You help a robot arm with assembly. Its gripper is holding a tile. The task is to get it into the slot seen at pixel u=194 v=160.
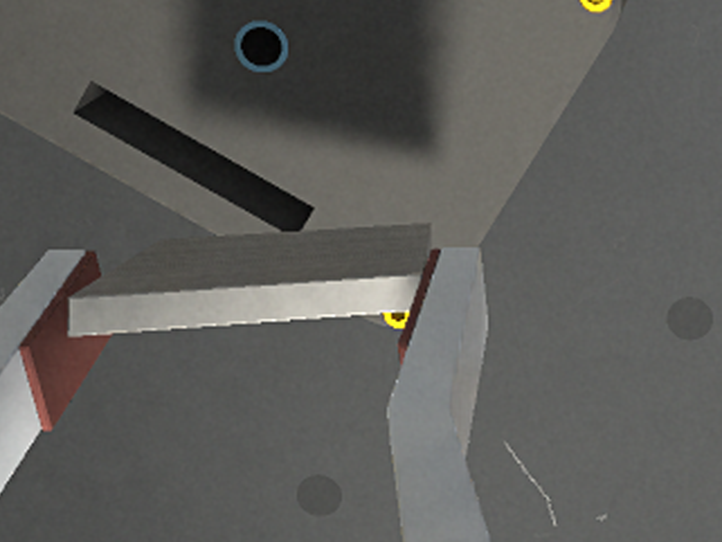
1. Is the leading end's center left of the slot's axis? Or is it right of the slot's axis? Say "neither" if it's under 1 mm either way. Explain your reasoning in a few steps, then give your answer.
Leading end at [298, 245], slot at [194, 160]
Gap along the axis ≈ 17.0 mm
Pushed straight in, it lands at [334, 203]
Its miss has a component of 136.5 px right
Scale that way ≈ 6.01 px/mm
Offset = 136.5 / 6.01 = 22.7 mm
Answer: right
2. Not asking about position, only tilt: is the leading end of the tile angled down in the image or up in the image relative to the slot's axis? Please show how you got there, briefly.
Leading end at [298, 245]
50 mm back along its center line: [252, 301]
If it were straight, that would be at [154, 417]
The difference has a component of 102.7 px up in the image
At about 7.74 px/mm, that's 102.7 / 7.74 = 13.3 mm
Its back end leans asin(13.3 / 50) = 15° that way, so its leading end points down in the image
Answer: down
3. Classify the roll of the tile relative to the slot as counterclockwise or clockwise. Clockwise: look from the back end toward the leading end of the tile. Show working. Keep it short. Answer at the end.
Across its leading end, its midline runs from [160, 254] to [431, 237]
Matched to the slot, that would run from [182, 182] to [411, 306]
So it's rolled about 32° counterclockwise
Answer: counterclockwise
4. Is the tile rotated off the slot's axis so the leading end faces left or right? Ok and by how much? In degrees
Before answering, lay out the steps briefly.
Leading end at [298, 245]
50 mm back along its center line: [252, 301]
If it were straight, that would be at [154, 417]
The difference has a component of 95.2 px right
At about 8.34 px/mm, that's 95.2 / 8.34 = 11.4 mm
Its back end leans asin(11.4 / 50) = 13° that way, so its leading end points left
Answer: left, 13°
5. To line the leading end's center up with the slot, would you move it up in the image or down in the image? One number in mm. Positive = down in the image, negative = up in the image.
-7.6
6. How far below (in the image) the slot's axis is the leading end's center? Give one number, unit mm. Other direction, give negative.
7.6
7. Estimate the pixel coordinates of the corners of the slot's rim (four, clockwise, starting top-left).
[91, 80], [315, 207], [296, 239], [72, 113]
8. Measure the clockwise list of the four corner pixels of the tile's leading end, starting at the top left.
[160, 239], [431, 222], [431, 251], [160, 269]
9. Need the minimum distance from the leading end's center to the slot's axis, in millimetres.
24.0 mm
